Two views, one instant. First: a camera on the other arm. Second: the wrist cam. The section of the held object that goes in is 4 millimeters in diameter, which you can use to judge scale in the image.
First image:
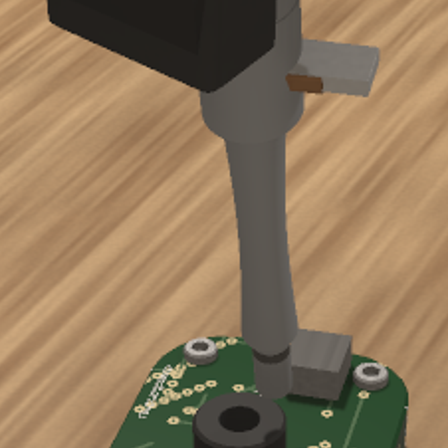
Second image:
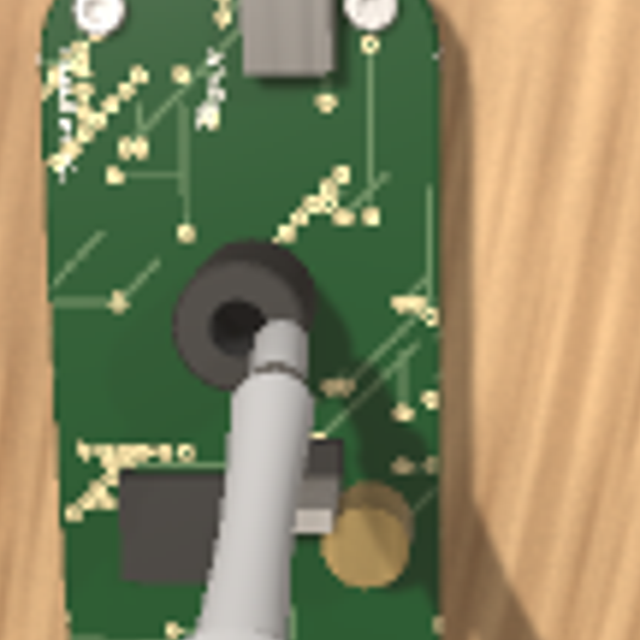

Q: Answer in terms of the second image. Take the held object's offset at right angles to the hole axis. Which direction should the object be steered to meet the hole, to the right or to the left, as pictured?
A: It should be steered to the left.

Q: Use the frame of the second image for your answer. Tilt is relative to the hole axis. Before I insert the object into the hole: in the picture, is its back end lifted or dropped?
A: Dropped

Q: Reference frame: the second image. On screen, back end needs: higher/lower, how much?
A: Higher, 16°

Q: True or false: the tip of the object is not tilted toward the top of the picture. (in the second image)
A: False

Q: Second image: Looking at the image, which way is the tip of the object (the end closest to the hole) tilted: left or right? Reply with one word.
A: left

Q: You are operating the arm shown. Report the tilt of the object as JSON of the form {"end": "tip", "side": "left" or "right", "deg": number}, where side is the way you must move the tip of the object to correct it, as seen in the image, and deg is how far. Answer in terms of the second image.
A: {"end": "tip", "side": "right", "deg": 2}

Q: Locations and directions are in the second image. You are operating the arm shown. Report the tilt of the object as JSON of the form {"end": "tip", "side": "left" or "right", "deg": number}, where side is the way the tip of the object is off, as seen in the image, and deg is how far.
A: {"end": "tip", "side": "left", "deg": 2}
